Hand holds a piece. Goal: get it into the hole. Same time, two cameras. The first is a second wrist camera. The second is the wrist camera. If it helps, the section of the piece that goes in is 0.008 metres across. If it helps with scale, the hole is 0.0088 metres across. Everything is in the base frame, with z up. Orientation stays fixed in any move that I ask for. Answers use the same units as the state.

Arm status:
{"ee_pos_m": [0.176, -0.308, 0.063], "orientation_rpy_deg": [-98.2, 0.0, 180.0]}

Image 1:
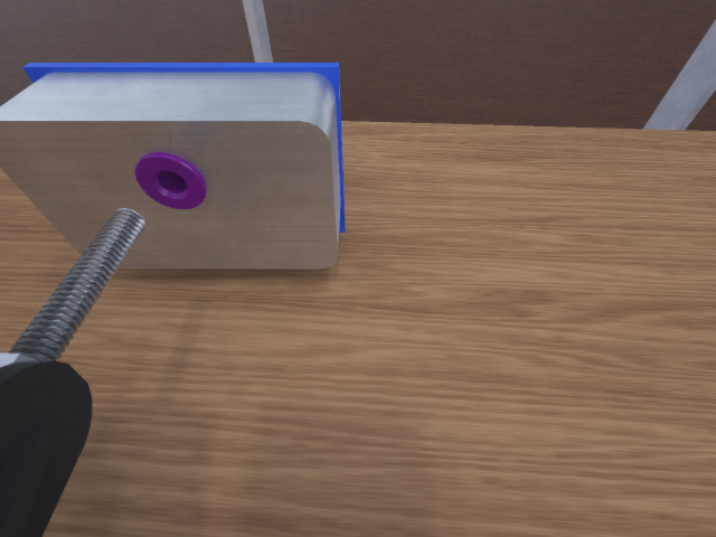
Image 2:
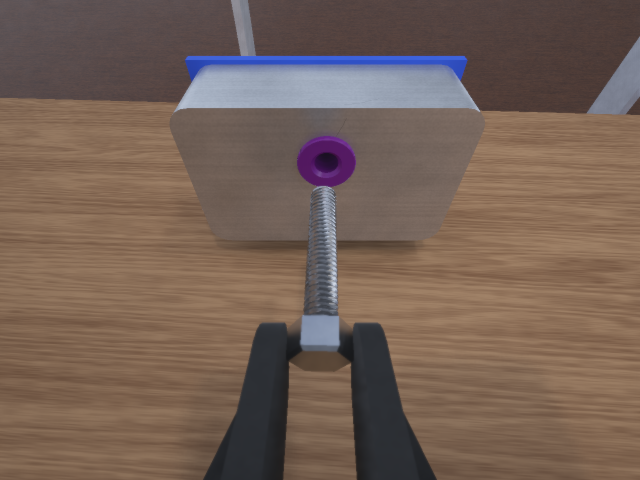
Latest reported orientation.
[-98.2, 0.0, 180.0]

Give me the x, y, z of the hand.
[0.176, -0.308, 0.063]

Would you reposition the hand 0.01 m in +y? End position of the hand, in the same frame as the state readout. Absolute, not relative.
[0.176, -0.298, 0.063]
